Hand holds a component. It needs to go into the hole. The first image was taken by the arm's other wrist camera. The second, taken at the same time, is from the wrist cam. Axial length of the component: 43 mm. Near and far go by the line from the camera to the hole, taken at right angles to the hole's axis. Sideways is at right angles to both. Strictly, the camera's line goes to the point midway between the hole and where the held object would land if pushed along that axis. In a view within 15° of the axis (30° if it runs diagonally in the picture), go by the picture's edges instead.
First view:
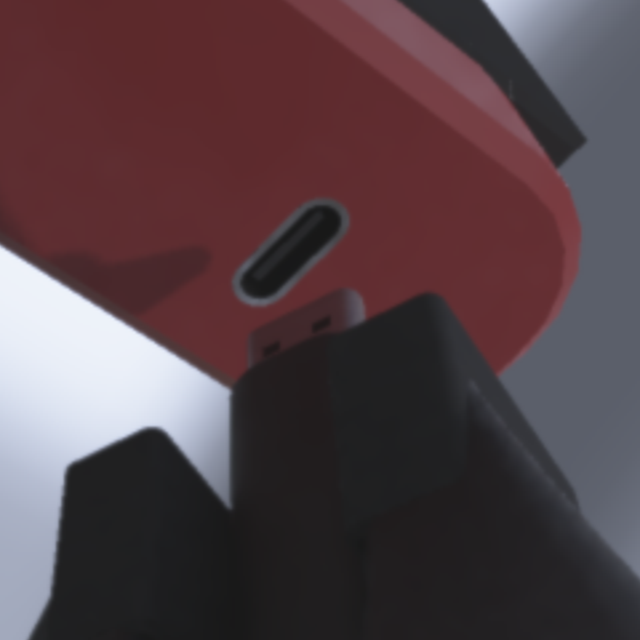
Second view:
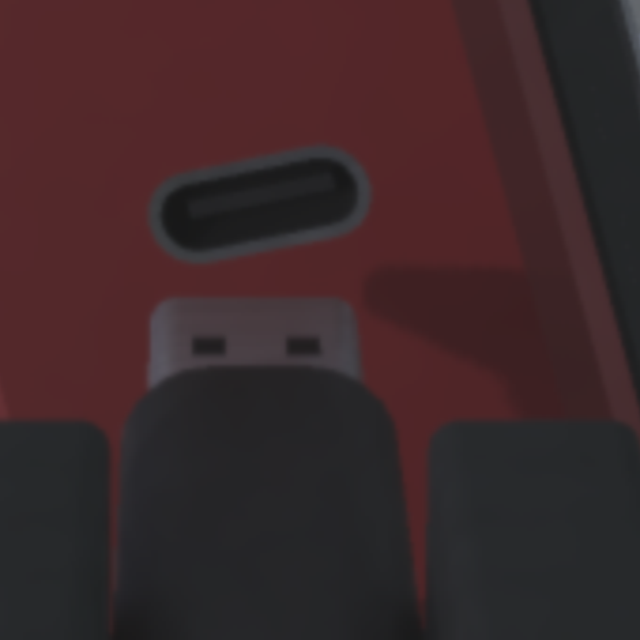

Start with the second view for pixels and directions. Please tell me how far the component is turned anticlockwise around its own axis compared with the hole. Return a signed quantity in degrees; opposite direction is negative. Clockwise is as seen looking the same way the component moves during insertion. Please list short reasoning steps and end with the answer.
Across its tip, its midline runs from [152, 320] to [355, 320]
Matched to the hole, that would run from [156, 345] to [352, 295]
So it's rolled about 16° clockwise
Answer: -16
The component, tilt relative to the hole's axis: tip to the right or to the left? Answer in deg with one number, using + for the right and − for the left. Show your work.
Tip at [253, 320]
10 mm back along its center line: [261, 497]
If it were straight, that would be at [225, 469]
The difference has a component of 40.5 px to the right
At about 28.05 px/mm, that's 40.5 / 28.05 = 1.4 mm
Its back end leans asin(1.4 / 10) = 8° that way, so its tip points to the left
Answer: -8
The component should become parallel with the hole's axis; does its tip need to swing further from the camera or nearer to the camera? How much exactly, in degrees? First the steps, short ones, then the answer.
Tip at [253, 320]
10 mm back along its center line: [261, 497]
If it were straight, that would be at [225, 469]
The difference has a component of 20.5 px further from the camera
At about 25.82 px/mm, that's 20.5 / 25.82 = 0.8 mm
Its back end leans asin(0.8 / 10) = 5° that way, so its tip points nearer to the camera
Answer: Further, 5°
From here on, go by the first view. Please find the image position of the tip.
[303, 321]
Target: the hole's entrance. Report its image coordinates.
[290, 252]
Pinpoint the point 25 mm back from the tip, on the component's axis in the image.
[325, 590]
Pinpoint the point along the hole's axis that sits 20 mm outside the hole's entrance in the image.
[358, 434]
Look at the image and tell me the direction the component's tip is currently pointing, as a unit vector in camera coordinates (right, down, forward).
[0.11, -0.54, 0.83]
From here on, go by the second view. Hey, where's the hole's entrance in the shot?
[258, 204]
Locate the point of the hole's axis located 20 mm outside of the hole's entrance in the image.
[202, 480]
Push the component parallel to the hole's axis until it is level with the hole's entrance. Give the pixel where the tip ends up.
[273, 217]
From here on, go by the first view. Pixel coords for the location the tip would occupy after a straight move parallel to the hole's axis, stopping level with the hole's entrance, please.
[278, 252]
